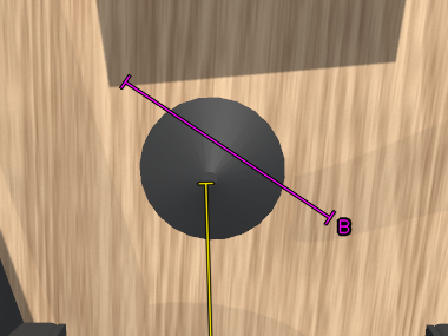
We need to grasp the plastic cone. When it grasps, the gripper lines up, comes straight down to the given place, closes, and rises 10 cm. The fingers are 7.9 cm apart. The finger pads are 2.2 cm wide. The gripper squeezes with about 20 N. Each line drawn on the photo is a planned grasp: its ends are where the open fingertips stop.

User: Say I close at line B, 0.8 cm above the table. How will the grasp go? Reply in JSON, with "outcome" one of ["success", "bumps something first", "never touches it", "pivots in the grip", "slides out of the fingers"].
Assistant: {"outcome": "slides out of the fingers"}
